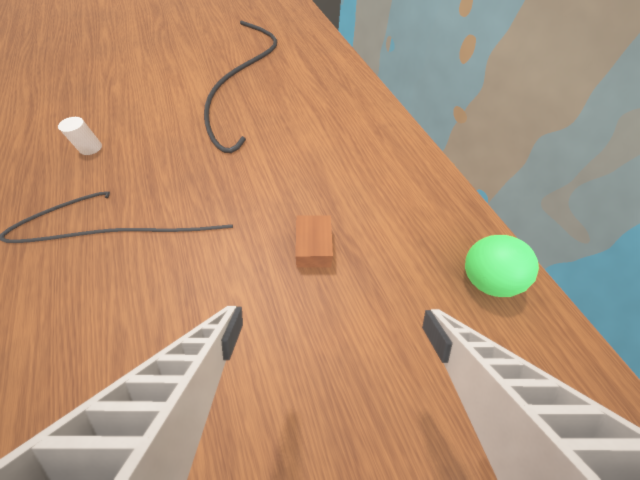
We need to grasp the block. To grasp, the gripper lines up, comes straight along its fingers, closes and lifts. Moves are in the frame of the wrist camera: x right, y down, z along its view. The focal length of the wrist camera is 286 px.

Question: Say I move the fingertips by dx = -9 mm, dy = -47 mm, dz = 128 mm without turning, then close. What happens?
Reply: It's held firmly, and lifts cleanly.

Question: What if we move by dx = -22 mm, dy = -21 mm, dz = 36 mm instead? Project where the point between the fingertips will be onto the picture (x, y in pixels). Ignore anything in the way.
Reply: (289, 261)

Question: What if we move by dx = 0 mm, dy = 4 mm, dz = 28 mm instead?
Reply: (331, 310)

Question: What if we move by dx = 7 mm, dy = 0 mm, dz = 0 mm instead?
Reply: (350, 317)

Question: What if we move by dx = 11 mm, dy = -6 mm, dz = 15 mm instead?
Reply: (356, 296)
